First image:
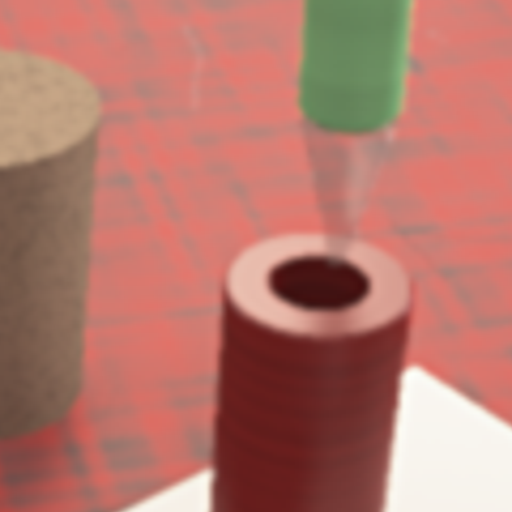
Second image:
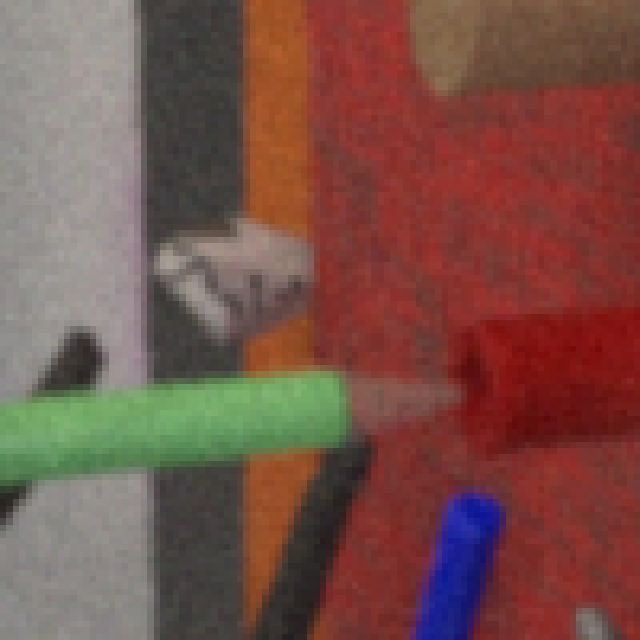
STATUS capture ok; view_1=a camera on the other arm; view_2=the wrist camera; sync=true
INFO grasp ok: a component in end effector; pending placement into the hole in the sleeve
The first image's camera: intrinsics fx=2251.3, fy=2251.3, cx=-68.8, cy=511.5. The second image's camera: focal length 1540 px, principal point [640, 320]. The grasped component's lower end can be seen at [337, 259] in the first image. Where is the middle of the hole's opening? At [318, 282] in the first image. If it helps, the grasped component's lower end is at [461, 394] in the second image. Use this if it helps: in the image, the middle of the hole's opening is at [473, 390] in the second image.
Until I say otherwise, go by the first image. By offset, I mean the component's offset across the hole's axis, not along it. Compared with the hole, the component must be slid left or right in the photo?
Left
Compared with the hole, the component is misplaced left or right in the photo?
Right
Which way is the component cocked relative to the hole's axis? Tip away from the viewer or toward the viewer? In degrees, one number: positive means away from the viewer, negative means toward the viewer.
-0.1
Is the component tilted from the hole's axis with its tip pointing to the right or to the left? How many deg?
1.1° right
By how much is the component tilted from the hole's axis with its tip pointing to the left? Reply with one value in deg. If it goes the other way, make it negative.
-1.1
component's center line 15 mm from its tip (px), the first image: [349, 114]
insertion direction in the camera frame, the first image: [0.03, 0.77, 0.63]
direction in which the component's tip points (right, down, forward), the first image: [0.05, 0.78, 0.63]
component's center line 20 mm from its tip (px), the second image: [301, 412]
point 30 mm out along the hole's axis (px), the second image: [232, 419]
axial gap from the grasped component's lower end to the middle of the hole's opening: 0.22 cm
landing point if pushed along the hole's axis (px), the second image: [478, 392]
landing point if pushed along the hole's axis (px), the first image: [335, 280]
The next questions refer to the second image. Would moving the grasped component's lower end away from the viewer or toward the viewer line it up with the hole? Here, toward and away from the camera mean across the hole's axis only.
away
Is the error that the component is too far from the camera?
No
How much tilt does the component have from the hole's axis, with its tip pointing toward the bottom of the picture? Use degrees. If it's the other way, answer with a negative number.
0.8
